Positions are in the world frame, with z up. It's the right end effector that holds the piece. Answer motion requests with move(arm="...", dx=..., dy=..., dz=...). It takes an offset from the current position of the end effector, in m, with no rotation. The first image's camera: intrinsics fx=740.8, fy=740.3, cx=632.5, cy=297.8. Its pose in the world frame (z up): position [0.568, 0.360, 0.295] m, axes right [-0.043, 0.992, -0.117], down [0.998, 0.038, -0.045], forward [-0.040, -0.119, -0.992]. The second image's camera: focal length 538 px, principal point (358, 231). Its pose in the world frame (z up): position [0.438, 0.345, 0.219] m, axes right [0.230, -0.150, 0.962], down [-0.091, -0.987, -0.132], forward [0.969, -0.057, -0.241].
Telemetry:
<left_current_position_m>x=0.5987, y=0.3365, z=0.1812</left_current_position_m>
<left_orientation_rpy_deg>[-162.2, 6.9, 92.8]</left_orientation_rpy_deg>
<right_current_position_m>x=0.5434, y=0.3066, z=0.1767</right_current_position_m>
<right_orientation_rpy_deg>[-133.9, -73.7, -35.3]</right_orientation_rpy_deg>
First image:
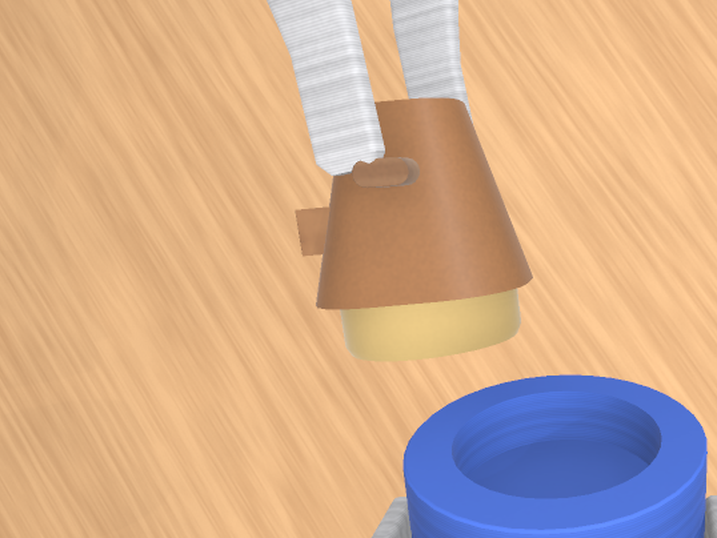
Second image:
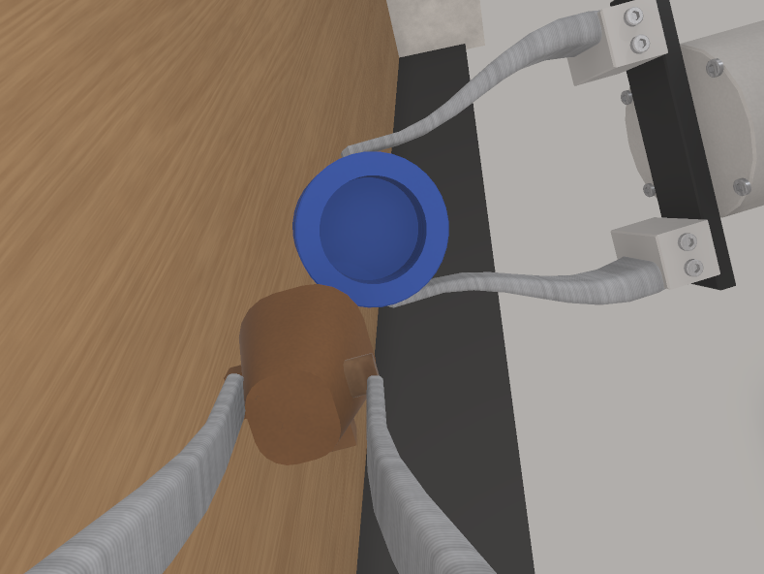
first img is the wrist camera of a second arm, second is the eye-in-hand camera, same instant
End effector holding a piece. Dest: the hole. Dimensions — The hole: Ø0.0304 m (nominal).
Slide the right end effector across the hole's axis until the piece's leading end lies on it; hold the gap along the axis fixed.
move(arm="right", dx=0.0082, dy=0.0265, dz=0.0205)
